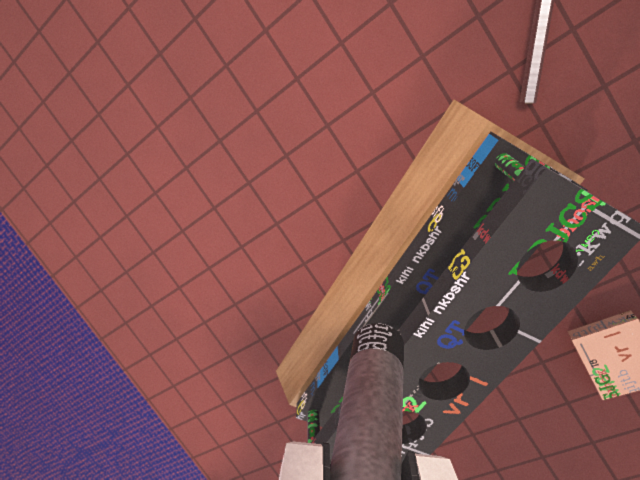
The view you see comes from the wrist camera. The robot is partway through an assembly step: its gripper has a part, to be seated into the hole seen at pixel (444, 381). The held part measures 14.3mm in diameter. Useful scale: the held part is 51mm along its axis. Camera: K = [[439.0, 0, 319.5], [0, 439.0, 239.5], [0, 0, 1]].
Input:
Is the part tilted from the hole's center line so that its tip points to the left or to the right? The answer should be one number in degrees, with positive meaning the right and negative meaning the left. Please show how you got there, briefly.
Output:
Tip at (378, 343)
30 mm back along its center line: (369, 428)
If it were straight, that would be at (397, 433)
The difference has a component of 25.1 px to the left
At about 4.45 px/mm, that's 25.1 / 4.45 = 5.6 mm
Its rear end leans asin(5.6 / 30) = 11° that way, so its tip points to the right
=> +11
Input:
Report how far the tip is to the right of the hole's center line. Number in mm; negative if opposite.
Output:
-15.5
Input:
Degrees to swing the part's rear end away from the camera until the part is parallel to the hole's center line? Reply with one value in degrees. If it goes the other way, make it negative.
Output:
+5
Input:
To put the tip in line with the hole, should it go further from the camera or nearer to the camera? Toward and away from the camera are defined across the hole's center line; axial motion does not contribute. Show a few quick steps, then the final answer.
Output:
Tip at (378, 343), hole at (444, 381)
Gap along the axis ≈ 5.4 mm
Pushed straight in, it lands at (375, 330)
Its miss has a component of 66.2 px nearer to the camera
Scale that way ≈ 2.45 px/mm
Offset = 66.2 / 2.45 = 27.0 mm
=> Further
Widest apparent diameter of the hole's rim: 52 px
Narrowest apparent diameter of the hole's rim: 37 px
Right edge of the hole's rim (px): (469, 375)
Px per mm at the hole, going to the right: 3.2
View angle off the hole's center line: 48°
